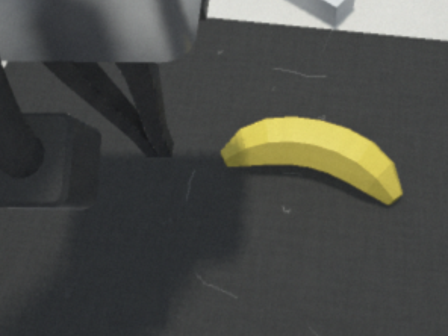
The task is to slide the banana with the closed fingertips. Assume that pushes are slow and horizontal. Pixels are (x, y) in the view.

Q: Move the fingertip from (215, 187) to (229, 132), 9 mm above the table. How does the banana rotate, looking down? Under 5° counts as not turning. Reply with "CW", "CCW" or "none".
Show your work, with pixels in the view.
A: In the view, it goes mostly up.
The center of mass is at (314, 150).
The push's line passes left of the center of mass.
Pushing up, left of the center of mass, turns it clockwise.
Answer: CW
